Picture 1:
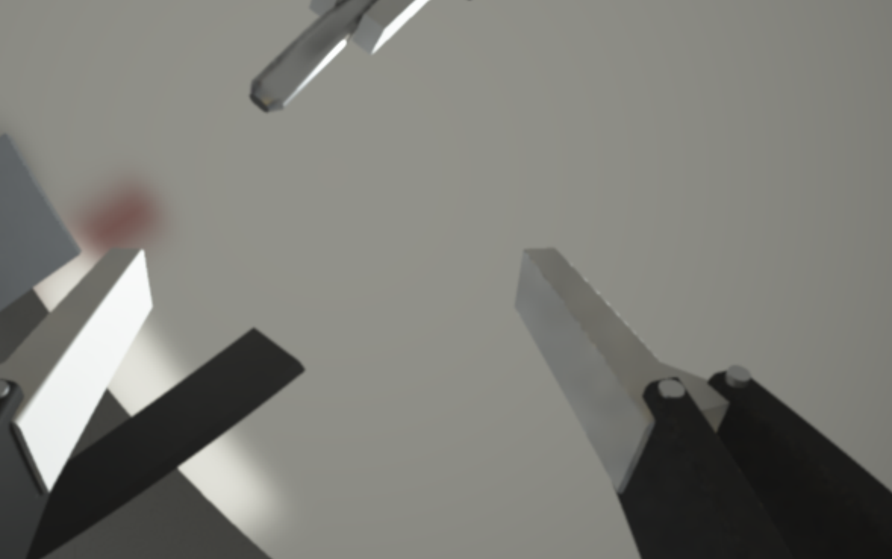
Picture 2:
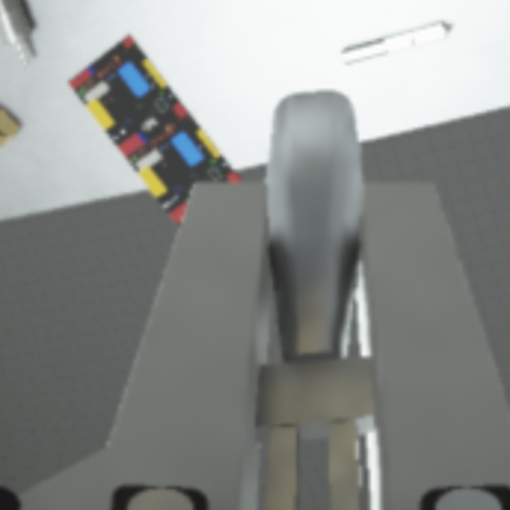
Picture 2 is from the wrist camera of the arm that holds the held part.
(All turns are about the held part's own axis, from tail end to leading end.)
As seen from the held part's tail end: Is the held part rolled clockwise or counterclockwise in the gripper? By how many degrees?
counterclockwise, 6.5 degrees
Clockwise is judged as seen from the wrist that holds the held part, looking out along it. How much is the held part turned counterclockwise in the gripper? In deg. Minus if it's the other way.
+6.5
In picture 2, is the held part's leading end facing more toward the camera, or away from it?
away
